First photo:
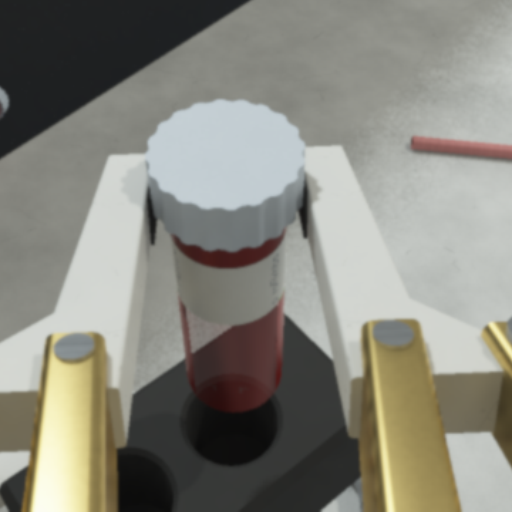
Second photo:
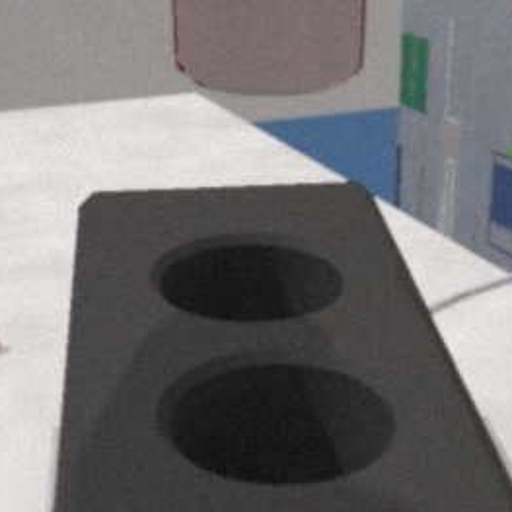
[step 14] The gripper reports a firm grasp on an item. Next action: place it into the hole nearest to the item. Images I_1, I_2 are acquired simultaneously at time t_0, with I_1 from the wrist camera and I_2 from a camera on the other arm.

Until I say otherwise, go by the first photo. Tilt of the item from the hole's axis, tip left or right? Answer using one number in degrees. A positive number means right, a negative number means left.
0
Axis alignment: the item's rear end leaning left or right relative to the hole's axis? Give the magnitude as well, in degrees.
0°
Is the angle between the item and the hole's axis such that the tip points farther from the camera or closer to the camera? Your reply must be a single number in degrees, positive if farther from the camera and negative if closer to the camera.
0
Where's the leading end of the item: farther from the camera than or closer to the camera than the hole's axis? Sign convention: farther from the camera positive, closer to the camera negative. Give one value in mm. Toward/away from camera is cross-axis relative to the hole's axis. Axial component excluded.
-2
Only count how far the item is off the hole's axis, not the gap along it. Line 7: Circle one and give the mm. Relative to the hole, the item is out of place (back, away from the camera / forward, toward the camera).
Forward, toward the camera, 2 mm
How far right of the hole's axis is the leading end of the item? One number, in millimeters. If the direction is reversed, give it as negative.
+1
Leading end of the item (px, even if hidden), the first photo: (234, 371)
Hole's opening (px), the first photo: (231, 419)
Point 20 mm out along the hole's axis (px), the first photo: (229, 373)
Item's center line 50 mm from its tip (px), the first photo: (227, 212)
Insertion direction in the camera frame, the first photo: [0.03, 0.71, 0.70]
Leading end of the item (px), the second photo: (268, 70)
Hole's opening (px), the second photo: (251, 273)
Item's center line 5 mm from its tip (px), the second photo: (269, 21)
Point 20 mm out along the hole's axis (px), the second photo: (249, 104)
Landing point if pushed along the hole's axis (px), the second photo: (268, 273)
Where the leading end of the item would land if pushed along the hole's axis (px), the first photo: (236, 425)
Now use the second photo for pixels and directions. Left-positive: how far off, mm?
-2 mm
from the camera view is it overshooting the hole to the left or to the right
to the right
